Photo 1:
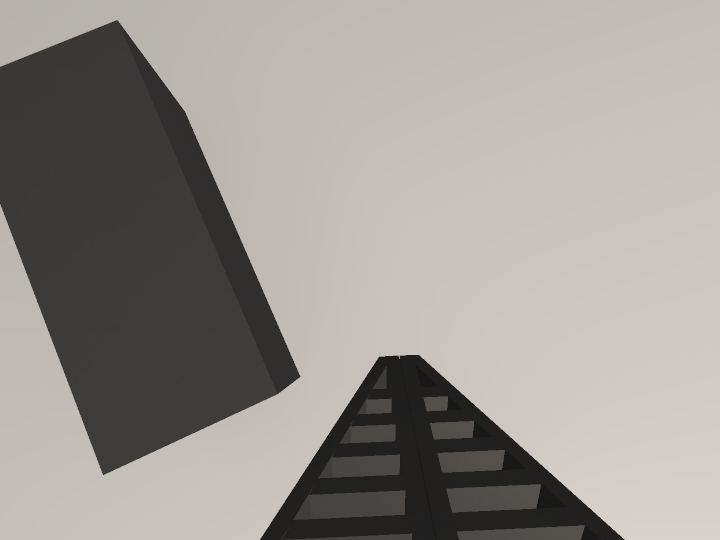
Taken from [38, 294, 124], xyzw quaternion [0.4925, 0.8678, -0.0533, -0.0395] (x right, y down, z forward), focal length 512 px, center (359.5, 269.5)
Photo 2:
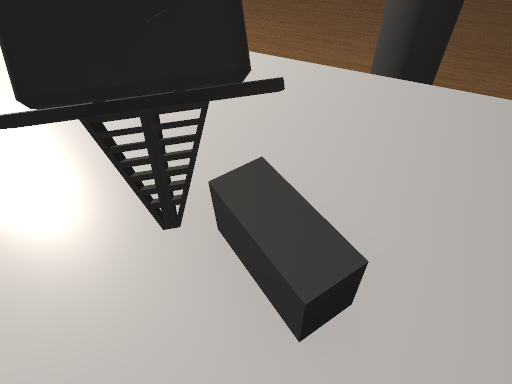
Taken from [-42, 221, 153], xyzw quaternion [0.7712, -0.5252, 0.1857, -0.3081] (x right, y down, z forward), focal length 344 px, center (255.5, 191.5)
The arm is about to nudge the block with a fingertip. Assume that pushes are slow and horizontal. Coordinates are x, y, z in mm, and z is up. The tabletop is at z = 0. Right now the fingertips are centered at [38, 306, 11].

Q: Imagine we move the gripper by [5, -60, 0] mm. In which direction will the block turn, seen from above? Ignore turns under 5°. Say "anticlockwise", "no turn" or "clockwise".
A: clockwise
